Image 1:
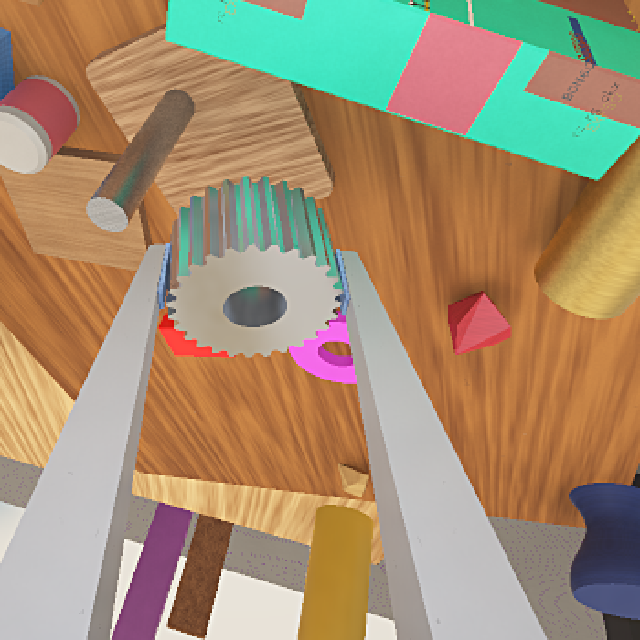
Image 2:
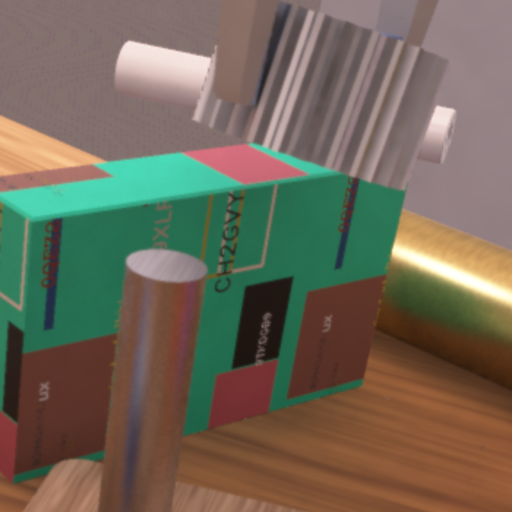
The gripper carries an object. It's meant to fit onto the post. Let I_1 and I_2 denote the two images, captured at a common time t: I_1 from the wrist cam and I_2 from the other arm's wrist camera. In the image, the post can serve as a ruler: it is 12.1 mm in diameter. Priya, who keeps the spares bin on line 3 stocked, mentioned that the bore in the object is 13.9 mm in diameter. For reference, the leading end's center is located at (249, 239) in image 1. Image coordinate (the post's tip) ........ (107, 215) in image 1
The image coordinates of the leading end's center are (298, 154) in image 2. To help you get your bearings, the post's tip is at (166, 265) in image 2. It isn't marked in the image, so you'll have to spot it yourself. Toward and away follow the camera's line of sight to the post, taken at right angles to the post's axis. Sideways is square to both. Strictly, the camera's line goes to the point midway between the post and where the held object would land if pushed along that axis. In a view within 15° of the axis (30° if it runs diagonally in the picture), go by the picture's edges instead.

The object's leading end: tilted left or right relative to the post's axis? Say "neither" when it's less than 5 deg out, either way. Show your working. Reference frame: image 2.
Leading end at (298, 154)
20 mm back along its center line: (339, 34)
If it were straight, that would be at (319, 32)
The difference has a component of 21.4 px right
At about 6.17 px/mm, that's 21.4 / 6.17 = 3.5 mm
Its back end leans asin(3.5 / 20) = 10° that way, so its leading end points left
=> left

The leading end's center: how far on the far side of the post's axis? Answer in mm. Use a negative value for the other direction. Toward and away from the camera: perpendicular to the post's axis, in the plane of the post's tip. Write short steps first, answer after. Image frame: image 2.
Image 2: leading end at (298, 154), post at (166, 265)
Image 1: leading end at (249, 239), post at (107, 215)
Let g be the gap along the axis, d the offset away from image 2's camera, and s the offset to the right in image 2
s ≈ 17.7 mm
In image 2 it looks 21.2 mm out along the axis: 0.93 g + 0.37 d - 0.02 s = 21.2
In image 1 it looks -13.5 mm out along the axis: 0.76 g - 0.61 d + 0.24 s = -13.5
Solving: g = 7.8 mm, d = 38.8 mm
=> 38.8

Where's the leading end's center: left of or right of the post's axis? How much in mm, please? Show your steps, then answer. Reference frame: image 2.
Leading end at (298, 154), post at (166, 265)
Gap along the axis ≈ 7.5 mm
Pushed straight on, it lands at (290, 196)
Its miss has a component of 110.8 px right
Scale that way ≈ 6.26 px/mm
Offset = 110.8 / 6.26 = 17.7 mm
=> right, 17.7 mm

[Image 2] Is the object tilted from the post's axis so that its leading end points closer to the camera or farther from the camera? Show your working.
If it were straight, the object would be seen about 73° from end-on
It's seen about 88° from end-on
Its back end leans 88 - 73 = 15° farther from the camera, so its leading end points closer to the camera
=> closer
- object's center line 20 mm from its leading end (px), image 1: (254, 303)
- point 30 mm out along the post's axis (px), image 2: (193, 59)
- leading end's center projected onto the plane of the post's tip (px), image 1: (256, 219)

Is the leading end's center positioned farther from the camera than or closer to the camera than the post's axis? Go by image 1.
closer

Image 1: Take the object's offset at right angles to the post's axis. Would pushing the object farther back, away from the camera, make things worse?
No
